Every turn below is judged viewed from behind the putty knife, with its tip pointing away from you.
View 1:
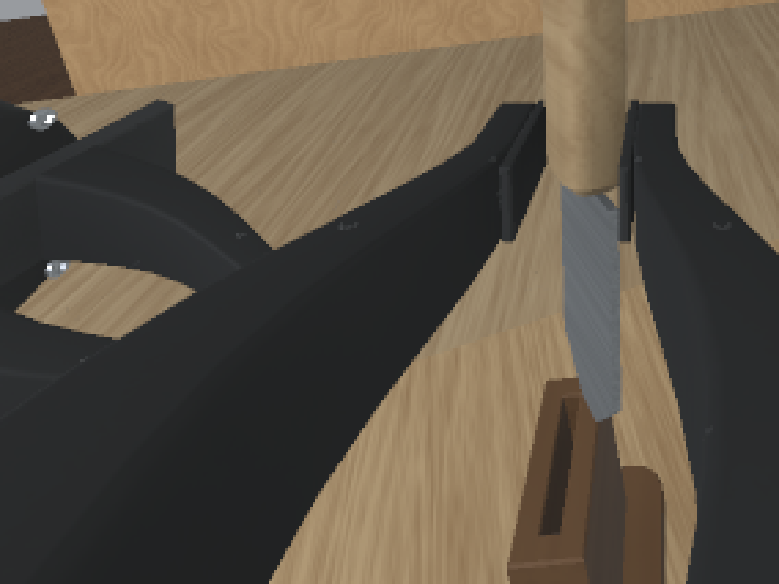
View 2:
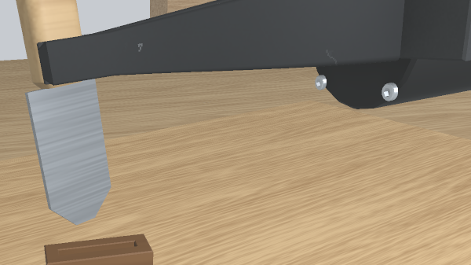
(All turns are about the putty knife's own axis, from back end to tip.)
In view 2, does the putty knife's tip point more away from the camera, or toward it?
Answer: away
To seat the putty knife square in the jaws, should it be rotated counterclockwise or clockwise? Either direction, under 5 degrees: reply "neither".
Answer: clockwise
